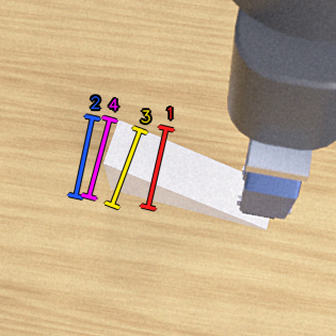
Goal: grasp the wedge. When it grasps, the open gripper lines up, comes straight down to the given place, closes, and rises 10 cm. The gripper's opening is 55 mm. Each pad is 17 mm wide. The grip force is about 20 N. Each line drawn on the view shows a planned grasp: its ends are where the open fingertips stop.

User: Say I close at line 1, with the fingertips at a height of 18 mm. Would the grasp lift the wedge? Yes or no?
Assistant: Yes
